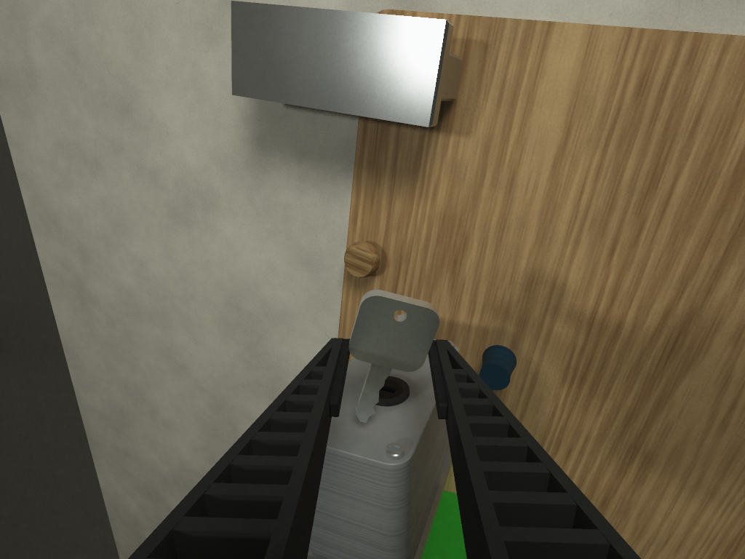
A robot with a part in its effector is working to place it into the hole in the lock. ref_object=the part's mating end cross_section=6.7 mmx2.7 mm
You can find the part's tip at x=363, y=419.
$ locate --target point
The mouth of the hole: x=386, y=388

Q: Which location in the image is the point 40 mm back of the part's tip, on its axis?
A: x=395, y=325
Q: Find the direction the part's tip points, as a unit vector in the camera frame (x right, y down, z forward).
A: [-0.25, 0.85, 0.45]
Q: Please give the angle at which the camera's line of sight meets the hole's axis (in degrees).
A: 54.9 deg
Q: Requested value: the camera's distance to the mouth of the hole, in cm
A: 18.1 cm
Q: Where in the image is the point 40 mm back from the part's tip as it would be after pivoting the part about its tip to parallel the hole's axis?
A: x=360, y=314
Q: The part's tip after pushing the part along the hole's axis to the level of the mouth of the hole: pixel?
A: x=363, y=426
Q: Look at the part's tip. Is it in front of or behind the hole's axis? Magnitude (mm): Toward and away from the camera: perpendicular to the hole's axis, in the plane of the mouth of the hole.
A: in front, 21.8 mm
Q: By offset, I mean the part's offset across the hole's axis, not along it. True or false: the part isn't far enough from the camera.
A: True
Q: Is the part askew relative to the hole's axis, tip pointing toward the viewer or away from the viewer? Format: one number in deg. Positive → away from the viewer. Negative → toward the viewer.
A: 6.6
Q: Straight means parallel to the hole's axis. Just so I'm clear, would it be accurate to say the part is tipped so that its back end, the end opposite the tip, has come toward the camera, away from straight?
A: Yes
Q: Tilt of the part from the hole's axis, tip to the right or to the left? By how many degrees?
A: left, 15.7 deg
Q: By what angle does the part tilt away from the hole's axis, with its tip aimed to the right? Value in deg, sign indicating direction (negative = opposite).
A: -15.7
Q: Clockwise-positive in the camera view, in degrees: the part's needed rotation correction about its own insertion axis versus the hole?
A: 19.9°
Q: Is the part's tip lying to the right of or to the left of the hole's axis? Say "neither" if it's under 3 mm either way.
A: left
